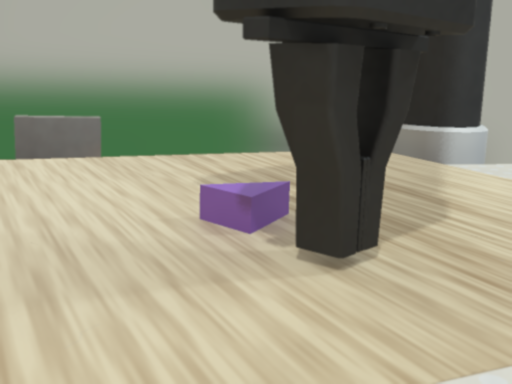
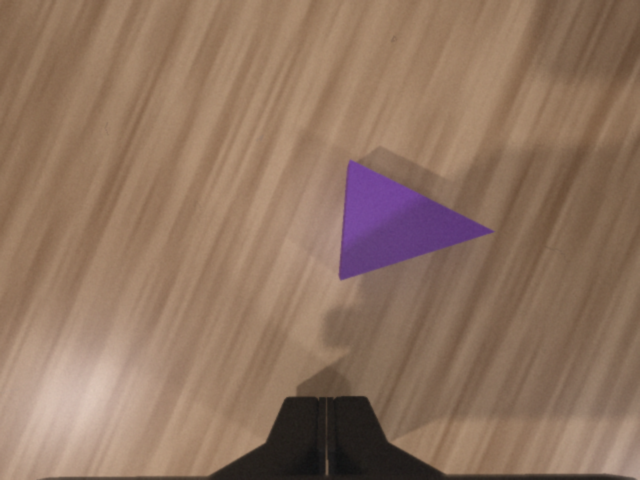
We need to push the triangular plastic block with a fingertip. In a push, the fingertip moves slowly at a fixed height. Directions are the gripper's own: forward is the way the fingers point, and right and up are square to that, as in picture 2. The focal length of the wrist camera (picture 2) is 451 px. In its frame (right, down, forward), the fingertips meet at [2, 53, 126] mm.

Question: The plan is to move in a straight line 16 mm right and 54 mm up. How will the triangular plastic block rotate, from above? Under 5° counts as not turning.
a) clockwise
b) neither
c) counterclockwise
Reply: a

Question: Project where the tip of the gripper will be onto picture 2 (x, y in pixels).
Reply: [383, 236]
